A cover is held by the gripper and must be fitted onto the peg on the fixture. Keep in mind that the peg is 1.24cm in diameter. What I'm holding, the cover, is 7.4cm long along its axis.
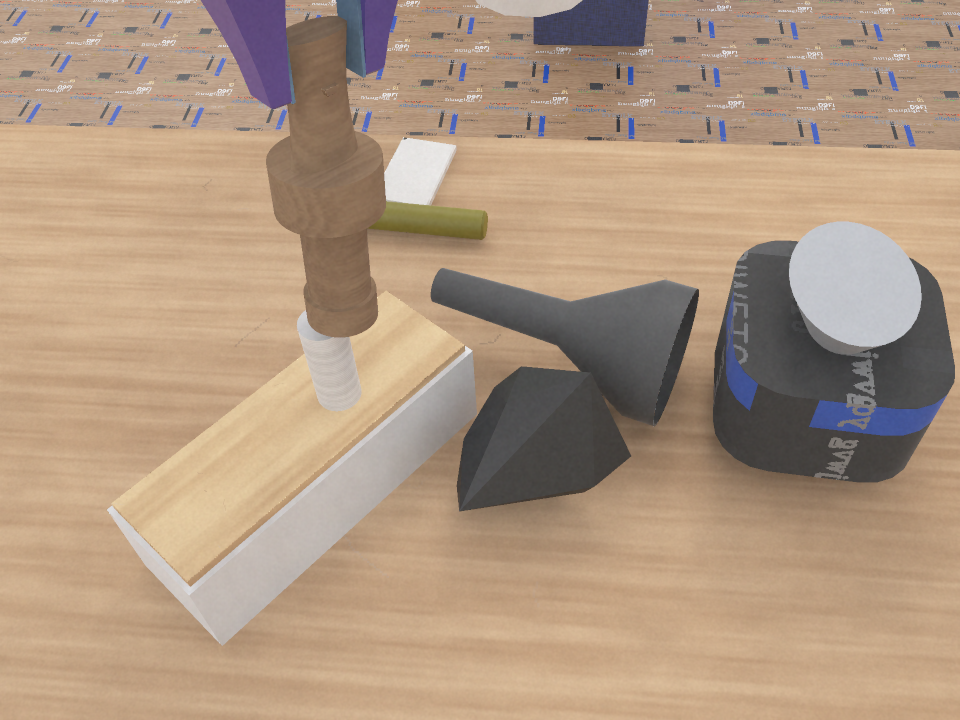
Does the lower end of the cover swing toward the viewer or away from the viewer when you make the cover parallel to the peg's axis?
away

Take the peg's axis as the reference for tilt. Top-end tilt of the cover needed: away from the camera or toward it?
The top end needs tilting 7° toward the camera.

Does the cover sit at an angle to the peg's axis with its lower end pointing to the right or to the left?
left

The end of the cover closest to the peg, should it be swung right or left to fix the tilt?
It should be swung right.

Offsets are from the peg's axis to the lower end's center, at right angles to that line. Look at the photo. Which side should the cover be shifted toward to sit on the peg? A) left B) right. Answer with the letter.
A

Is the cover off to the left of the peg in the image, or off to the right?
It's off to the right.
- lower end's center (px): (342, 315)
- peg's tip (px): (321, 322)
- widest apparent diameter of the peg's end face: 49 px
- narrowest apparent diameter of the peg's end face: 36 px
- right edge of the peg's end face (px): (344, 316)
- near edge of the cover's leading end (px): (349, 337)
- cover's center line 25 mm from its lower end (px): (333, 233)
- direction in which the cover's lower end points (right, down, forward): [-0.01, 0.73, 0.68]
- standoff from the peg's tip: 1.5 mm
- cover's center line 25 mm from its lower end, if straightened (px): (326, 243)
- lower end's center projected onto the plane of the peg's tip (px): (343, 318)
